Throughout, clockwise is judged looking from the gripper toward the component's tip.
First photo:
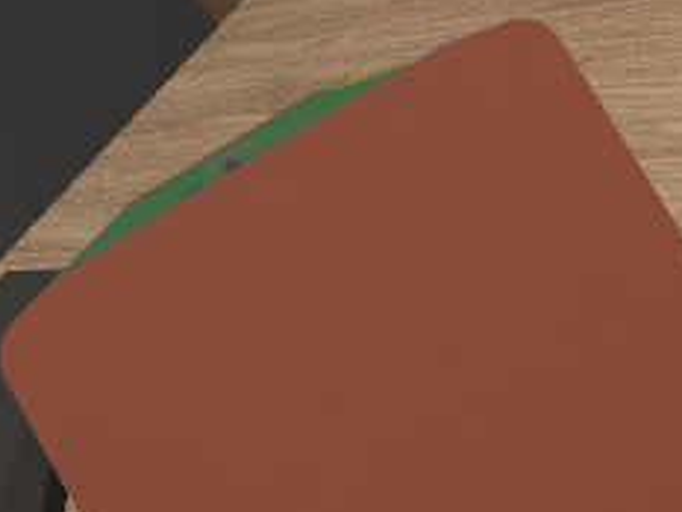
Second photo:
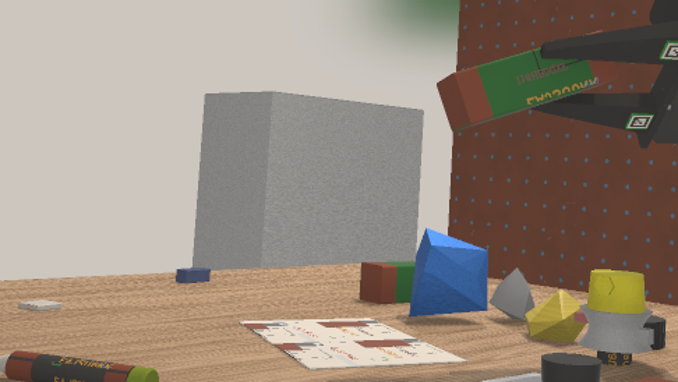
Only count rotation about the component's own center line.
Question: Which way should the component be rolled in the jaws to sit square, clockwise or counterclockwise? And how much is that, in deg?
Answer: clockwise, 29°
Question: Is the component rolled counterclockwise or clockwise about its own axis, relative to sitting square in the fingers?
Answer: counterclockwise
